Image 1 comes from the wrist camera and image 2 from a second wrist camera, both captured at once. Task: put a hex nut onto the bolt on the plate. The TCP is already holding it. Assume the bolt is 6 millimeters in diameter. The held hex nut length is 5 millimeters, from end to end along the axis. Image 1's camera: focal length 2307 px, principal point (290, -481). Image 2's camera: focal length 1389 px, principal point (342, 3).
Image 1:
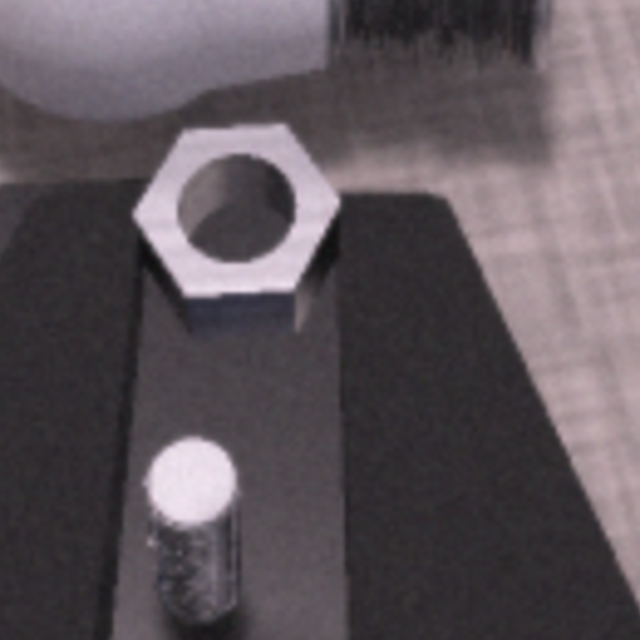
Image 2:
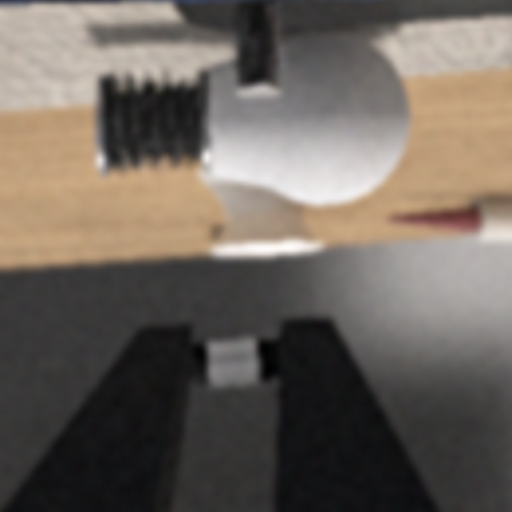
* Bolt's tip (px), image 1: (191, 480)
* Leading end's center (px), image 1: (242, 255)
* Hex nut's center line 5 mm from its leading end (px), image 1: (237, 208)
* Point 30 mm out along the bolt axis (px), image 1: (175, 234)
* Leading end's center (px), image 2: (236, 339)
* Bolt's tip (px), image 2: (258, 92)
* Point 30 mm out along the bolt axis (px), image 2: (267, 341)
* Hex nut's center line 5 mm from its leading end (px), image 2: (239, 383)
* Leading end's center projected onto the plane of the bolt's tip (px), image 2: (228, 92)
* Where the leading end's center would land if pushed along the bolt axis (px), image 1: (248, 497)
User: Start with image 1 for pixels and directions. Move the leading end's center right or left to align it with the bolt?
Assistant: Left
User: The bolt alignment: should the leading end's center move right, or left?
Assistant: Left
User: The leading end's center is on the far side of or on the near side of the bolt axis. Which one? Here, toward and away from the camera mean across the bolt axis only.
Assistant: Near side
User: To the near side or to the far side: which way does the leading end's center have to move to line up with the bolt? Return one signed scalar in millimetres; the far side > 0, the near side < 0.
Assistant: 1
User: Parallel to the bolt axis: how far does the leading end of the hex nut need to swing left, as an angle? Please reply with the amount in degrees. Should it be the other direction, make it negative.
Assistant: 2
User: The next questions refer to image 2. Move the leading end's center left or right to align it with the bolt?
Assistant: Right
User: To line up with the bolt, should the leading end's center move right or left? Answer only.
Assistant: Right
